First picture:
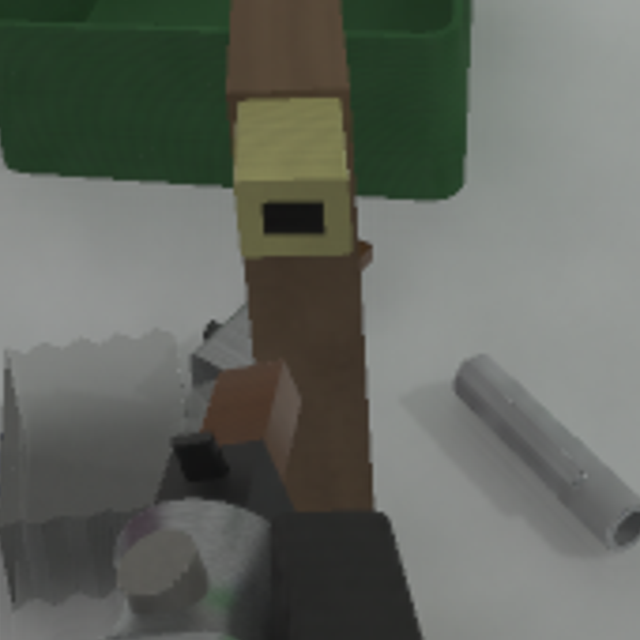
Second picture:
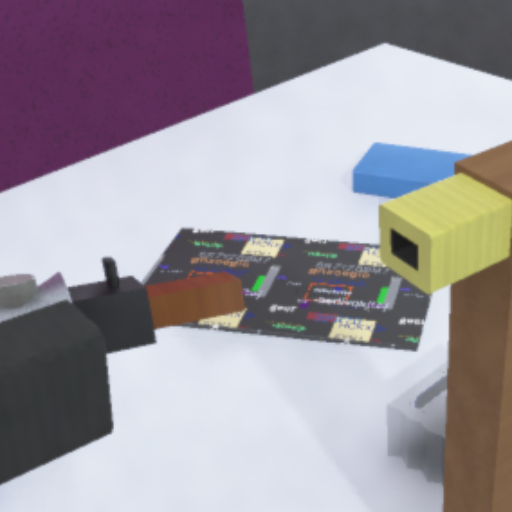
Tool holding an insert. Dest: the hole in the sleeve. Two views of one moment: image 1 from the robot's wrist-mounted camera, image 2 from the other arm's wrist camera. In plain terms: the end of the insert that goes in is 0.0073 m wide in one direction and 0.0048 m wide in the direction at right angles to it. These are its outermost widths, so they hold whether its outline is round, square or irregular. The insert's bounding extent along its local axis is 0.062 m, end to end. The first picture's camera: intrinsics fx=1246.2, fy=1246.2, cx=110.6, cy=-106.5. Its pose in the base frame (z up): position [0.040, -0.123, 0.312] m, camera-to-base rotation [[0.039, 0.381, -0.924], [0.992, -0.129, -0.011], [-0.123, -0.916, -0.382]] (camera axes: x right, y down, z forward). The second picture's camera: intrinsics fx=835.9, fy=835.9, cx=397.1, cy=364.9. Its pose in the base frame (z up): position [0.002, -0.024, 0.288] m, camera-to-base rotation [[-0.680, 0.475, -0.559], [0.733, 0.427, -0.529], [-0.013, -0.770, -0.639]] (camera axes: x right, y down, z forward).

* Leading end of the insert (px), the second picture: (235, 290)
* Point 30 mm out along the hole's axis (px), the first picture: (298, 401)

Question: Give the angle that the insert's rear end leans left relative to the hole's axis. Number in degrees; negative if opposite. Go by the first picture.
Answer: 10

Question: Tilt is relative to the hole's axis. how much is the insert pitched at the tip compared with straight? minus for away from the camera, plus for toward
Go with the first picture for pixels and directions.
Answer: -6°

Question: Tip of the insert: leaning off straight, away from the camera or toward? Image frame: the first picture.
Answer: Away
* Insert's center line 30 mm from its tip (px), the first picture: (194, 626)
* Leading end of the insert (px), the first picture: (260, 383)

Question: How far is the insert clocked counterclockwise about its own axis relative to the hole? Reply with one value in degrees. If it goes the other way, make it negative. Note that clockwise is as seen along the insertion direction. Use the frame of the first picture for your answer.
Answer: 18
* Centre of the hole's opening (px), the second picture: (404, 249)

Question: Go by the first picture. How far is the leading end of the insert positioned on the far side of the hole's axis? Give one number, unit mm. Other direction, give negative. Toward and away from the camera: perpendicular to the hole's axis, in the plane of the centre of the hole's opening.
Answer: -2.5
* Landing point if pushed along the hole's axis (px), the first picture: (261, 201)
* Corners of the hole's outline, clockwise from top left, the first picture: (261, 202), (322, 200), (325, 234), (264, 236)
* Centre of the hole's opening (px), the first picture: (293, 218)
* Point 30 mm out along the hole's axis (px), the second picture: (251, 315)
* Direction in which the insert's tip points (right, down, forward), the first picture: [0.29, -0.30, 0.91]
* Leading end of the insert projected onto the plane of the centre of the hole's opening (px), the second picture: (390, 226)
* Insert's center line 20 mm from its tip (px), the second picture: (102, 316)
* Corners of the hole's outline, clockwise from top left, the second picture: (390, 227), (418, 245), (418, 271), (390, 253)

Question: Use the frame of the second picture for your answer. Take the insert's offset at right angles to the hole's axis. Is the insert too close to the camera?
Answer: No.

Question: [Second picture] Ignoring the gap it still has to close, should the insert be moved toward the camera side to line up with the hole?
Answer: Yes

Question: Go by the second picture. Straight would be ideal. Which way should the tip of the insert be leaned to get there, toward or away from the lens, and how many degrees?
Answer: Away from the lens, 4°

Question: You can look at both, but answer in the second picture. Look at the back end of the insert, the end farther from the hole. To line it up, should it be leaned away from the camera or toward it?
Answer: Toward it

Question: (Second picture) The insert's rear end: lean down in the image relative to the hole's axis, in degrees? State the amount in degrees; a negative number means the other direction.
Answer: -11

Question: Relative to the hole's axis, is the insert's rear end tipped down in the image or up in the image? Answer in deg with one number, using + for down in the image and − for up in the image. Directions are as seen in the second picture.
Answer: -11
